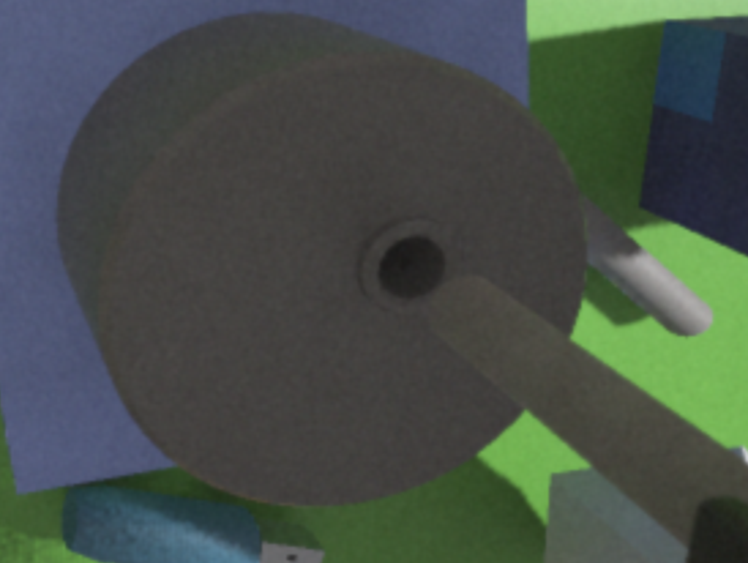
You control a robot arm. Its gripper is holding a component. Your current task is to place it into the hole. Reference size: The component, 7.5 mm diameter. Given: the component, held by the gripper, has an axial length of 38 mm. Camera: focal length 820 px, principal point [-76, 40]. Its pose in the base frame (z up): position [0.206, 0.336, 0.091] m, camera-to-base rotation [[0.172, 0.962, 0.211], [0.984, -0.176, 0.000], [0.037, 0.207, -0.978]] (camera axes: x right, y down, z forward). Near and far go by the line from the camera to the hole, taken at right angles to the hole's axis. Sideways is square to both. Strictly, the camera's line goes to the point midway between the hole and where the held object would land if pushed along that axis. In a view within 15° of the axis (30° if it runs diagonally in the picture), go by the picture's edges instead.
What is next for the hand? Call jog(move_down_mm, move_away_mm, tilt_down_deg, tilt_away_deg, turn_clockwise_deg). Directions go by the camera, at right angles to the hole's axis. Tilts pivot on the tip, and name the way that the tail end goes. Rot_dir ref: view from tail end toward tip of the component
jog(-0.1, -0.1, 0, 0, 0)

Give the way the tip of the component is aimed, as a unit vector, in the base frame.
[0.00, 0.00, -1.00]

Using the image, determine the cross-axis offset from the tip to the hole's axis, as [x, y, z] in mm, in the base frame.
[-0.1, 0.0, 0.0]

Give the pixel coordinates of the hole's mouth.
[415, 270]

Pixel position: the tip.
[463, 308]

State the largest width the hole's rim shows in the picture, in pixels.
70

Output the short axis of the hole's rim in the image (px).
59

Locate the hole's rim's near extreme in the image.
[391, 251]

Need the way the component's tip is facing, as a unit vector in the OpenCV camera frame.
[-0.04, -0.21, 0.98]

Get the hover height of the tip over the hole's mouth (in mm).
8.0

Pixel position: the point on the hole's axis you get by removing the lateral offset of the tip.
[463, 307]

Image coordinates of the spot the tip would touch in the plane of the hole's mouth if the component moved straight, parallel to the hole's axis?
[415, 271]

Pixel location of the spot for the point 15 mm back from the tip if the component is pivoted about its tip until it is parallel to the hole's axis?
[581, 400]
